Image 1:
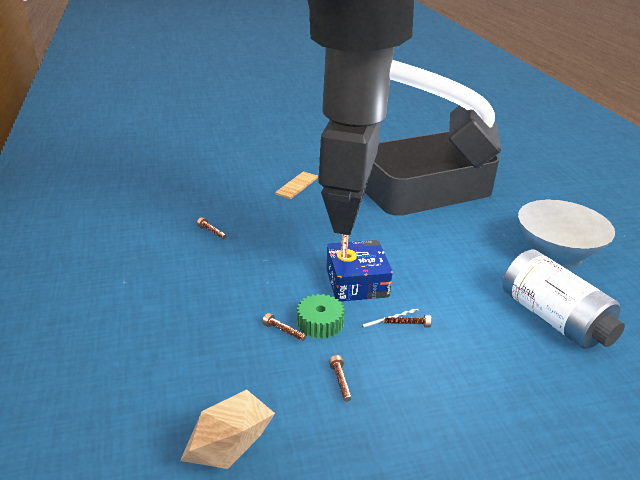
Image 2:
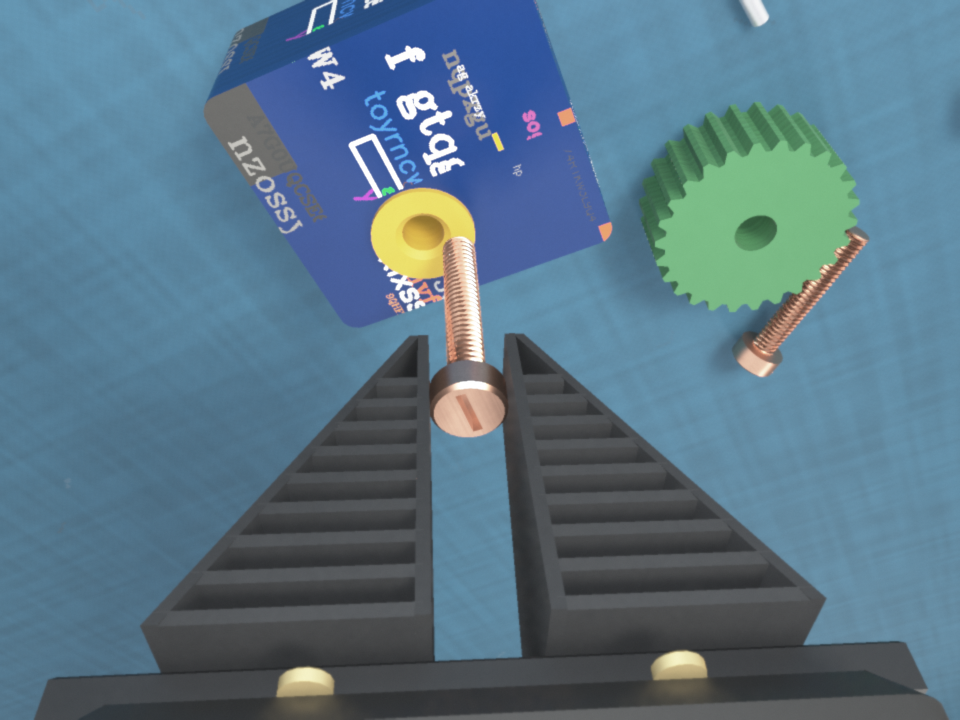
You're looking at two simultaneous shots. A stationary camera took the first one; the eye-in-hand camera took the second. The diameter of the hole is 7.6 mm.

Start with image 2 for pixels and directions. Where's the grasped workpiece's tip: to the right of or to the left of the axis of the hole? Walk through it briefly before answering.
Tip at (458, 249), hole at (423, 237)
Gap along the axis ≈ 1.5 mm
Pushed straight in, it lands at (458, 244)
Its miss has a component of 34.8 px to the right
Scale that way ≈ 5.55 px/mm
Offset = 34.8 / 5.55 = 6.3 mm
So: Right
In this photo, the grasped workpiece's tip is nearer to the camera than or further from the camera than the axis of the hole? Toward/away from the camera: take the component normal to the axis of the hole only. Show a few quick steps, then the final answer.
Image 2: tip at (458, 249), hole at (423, 237)
Image 1: tip at (343, 257), hole at (346, 254)
Let g be the gap along the axis, d the offset away from image 2's camera, and s the offset to the right in image 2
s ≈ 6.3 mm
In image 2 it looks 2.1 mm out along the axis: 0.56 g + 0.83 d - 0.03 s = 2.1
In image 1 it looks -2.2 mm out along the axis: 0.82 g + 0.08 d - 0.57 s = -2.2
Solving: g = 1.5 mm, d = 1.7 mm
So: Further
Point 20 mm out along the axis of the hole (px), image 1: (348, 237)
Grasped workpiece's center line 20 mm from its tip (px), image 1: (345, 239)
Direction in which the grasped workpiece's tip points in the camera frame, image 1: [-0.03, 0.83, 0.55]
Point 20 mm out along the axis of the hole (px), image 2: (424, 306)
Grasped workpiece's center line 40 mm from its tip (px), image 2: (469, 408)
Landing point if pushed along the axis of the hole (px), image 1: (343, 258)
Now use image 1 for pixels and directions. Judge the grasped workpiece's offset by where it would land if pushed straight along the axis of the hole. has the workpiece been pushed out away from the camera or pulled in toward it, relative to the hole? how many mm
pulled in toward the camera, 5.9 mm
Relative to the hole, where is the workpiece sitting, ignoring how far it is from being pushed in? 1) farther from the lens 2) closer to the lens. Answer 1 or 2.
2
